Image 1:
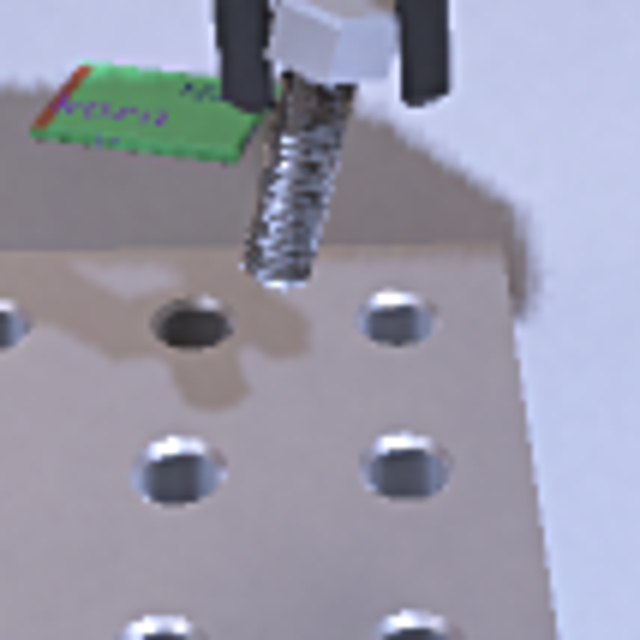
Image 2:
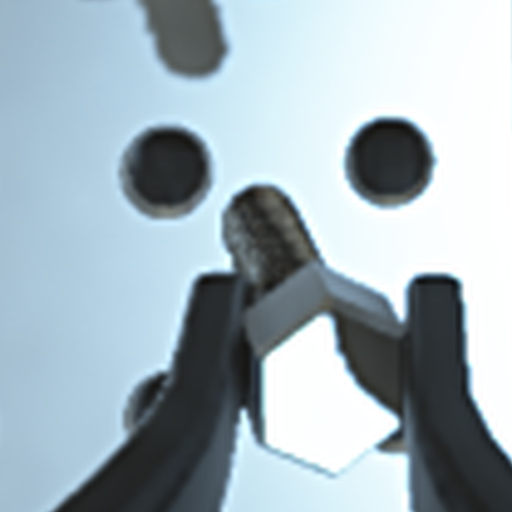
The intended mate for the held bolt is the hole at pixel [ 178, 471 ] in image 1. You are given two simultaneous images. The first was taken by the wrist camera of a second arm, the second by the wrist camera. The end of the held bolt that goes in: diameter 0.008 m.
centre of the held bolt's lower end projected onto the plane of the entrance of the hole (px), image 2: (268, 135)
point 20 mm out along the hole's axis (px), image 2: (146, 243)
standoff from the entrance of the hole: 24.9 mm
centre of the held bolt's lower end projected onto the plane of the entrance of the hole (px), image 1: (283, 447)
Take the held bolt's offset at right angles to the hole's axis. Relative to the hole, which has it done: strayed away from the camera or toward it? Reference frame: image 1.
away
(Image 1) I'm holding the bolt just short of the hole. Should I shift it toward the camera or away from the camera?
I should shift it toward the camera.
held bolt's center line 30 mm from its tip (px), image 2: (321, 361)
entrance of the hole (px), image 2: (167, 171)
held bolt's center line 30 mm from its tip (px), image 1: (331, 30)
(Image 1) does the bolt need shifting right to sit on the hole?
no
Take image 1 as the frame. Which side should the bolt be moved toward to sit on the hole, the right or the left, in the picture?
left
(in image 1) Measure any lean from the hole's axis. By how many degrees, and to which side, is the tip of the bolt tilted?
13° to the left
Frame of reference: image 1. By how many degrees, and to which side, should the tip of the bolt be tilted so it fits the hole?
13° to the right
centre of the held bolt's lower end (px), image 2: (258, 220)
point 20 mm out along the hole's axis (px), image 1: (168, 327)
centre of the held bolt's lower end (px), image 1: (276, 268)
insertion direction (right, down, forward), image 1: [0.02, 0.89, 0.46]
